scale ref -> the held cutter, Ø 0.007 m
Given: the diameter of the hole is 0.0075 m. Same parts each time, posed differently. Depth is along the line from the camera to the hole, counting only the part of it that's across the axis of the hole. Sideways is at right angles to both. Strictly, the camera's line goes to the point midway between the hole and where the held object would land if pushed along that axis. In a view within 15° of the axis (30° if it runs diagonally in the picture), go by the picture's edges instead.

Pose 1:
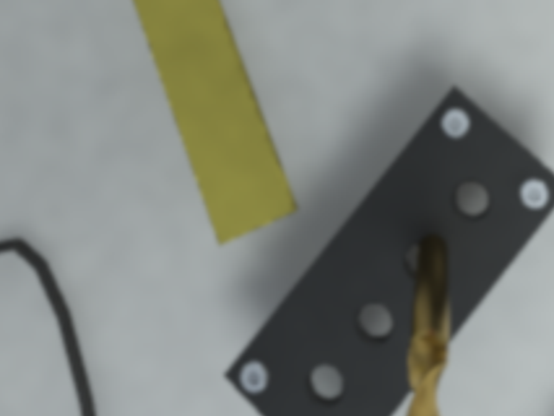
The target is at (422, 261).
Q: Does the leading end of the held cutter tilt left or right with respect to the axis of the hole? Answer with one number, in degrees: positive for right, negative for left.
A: -10

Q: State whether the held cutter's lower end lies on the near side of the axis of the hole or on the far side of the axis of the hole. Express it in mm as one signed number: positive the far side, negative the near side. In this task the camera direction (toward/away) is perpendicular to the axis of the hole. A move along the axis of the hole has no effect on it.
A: -4

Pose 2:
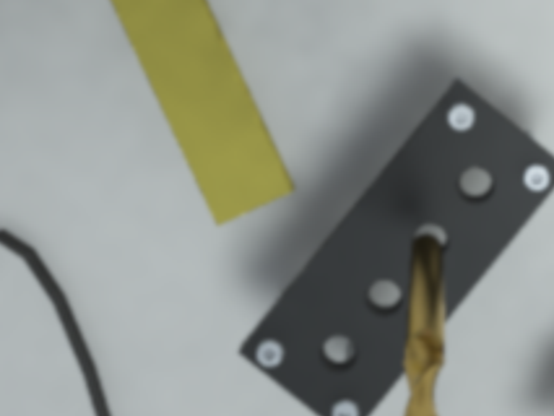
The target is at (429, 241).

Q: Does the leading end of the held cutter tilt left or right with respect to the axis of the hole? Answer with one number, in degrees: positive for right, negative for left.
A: -1

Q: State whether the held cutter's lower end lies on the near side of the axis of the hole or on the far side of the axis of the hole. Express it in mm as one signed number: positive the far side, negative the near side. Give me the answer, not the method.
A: -4

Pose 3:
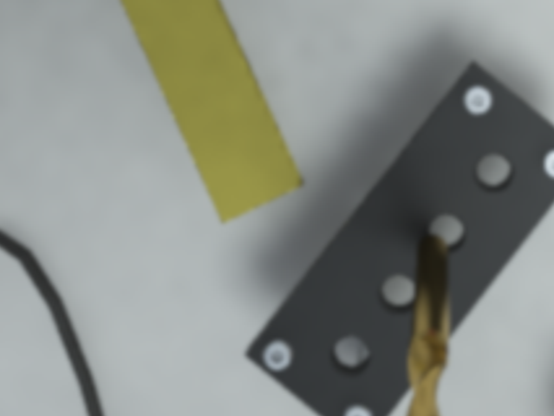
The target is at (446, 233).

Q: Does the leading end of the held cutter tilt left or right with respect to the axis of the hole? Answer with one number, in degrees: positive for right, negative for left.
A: 0

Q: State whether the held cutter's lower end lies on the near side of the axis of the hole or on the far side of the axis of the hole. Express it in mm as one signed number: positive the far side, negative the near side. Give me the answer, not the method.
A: 3

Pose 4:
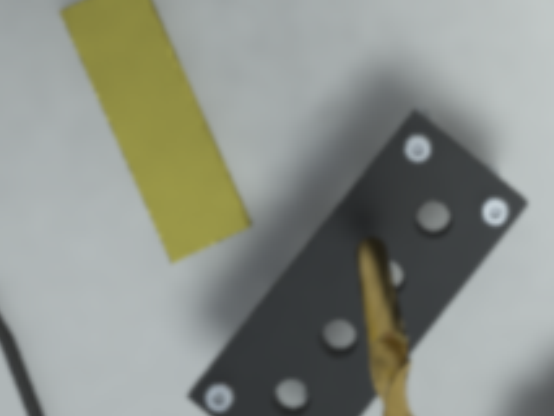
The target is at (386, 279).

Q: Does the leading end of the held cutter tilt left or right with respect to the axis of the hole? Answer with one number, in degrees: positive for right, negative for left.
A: -10

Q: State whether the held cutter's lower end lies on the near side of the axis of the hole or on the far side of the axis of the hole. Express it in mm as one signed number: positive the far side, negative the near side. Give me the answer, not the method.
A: -9

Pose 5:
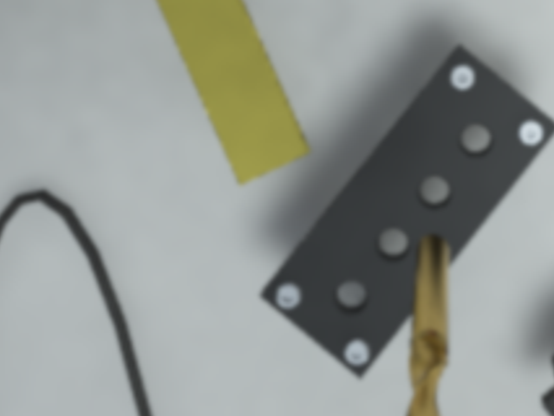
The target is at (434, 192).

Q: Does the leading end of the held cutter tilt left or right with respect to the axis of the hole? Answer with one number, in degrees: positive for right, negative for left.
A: 0

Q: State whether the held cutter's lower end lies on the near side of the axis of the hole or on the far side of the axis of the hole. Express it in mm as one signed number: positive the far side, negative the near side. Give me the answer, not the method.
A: 0

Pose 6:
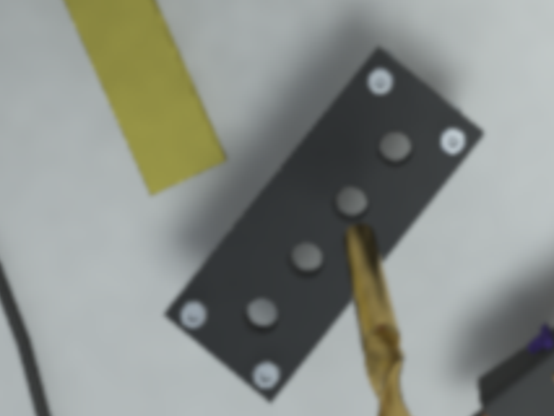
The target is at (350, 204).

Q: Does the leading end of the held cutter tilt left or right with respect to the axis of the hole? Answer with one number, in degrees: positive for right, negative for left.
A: -13

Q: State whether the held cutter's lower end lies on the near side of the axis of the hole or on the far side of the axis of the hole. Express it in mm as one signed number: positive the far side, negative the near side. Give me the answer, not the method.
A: -2

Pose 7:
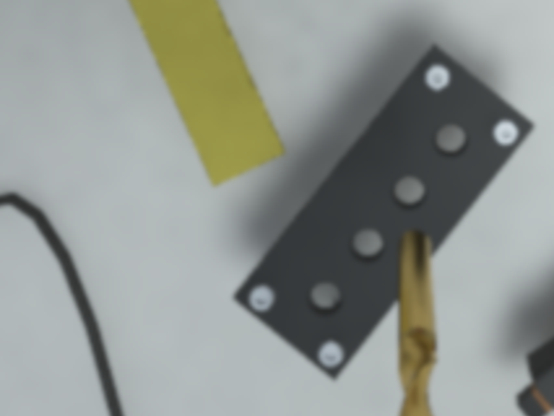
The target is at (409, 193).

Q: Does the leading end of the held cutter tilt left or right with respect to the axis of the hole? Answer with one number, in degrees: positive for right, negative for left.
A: -2

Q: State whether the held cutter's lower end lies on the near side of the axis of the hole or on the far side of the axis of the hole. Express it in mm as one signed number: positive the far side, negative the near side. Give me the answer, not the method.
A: -1

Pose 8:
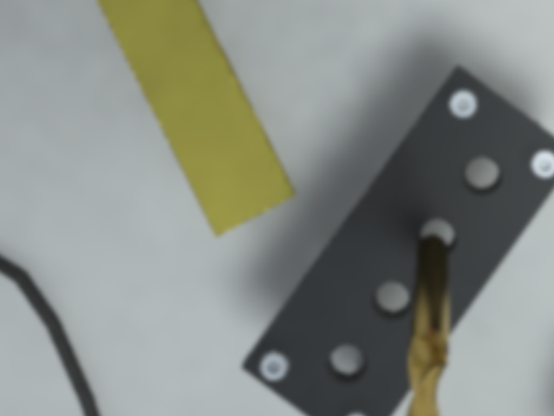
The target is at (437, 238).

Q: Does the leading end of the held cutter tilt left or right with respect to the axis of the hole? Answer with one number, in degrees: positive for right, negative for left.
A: 0

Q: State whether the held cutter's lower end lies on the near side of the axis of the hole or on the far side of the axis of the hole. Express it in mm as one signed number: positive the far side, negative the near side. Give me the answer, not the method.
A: 1
